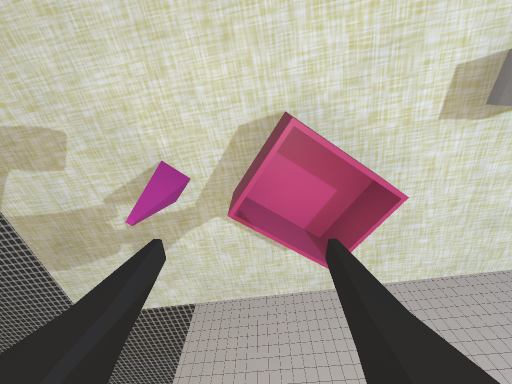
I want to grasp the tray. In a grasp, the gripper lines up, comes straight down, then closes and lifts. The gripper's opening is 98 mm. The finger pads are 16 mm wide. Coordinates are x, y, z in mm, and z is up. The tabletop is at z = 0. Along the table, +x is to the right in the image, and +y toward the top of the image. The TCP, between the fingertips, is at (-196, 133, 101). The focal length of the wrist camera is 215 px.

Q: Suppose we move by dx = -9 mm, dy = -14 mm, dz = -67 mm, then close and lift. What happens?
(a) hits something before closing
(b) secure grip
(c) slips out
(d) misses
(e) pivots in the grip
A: b
